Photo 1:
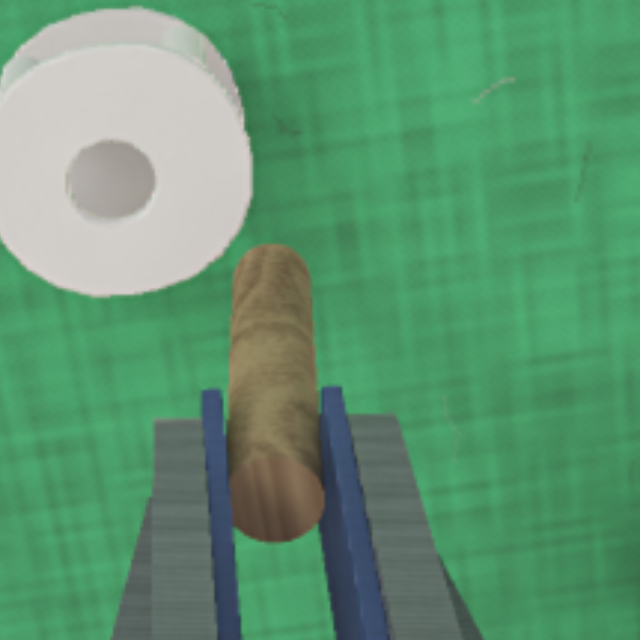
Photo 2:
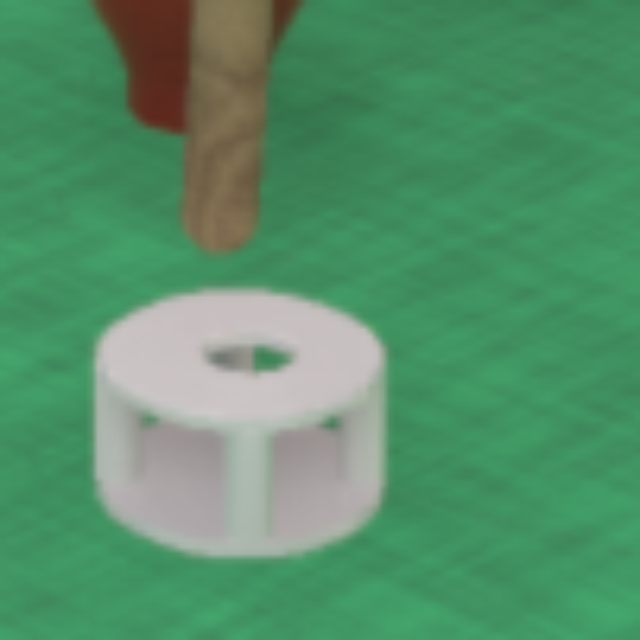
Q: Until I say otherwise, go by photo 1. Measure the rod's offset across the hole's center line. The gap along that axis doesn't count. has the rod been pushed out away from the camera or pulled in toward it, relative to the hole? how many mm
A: pushed out away from the camera, 10.3 mm

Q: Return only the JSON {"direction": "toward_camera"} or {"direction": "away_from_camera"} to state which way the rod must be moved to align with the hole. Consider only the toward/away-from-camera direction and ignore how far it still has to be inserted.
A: {"direction": "toward_camera"}

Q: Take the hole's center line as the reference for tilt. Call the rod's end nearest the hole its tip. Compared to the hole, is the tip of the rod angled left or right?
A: Right.

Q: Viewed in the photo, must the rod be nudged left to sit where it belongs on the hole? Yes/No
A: Yes

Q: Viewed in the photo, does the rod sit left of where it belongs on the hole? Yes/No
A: No

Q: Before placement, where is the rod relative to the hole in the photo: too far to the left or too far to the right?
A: It's too far to the right.
